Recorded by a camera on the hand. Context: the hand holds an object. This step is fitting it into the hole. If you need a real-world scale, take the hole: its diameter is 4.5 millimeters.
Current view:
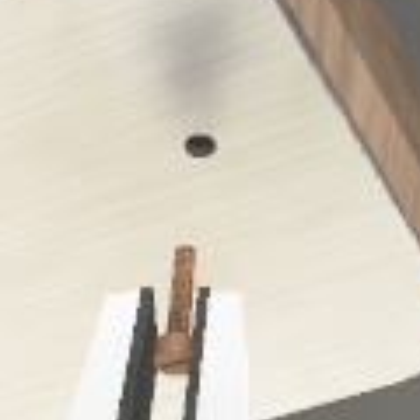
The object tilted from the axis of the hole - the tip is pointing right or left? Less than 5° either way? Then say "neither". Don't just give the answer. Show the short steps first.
Tip at x=185, y=251
10 mm back along its center line: x=179, y=314
If it were straight, that would be at x=182, y=314
The difference has a component of 2.3 px left
At about 7.86 px/mm, that's 2.3 / 7.86 = 0.3 mm
Its back end leans asin(0.3 / 10) = 2° that way, so its tip points right
Answer: neither
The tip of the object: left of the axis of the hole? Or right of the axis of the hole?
left
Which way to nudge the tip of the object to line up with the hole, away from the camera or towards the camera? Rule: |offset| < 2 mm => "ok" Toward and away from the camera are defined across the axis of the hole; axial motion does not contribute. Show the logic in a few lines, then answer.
Tip at x=185, y=251, hole at x=200, y=146
Gap along the axis ≈ 11.5 mm
Pushed straight in, it lands at x=189, y=187
Its miss has a component of 42.0 px away from the camera
Scale that way ≈ 5.17 px/mm
Offset = 42.0 / 5.17 = 8.1 mm
Answer: towards
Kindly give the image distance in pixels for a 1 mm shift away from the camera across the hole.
5.3
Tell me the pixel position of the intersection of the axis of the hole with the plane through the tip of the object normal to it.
x=197, y=209
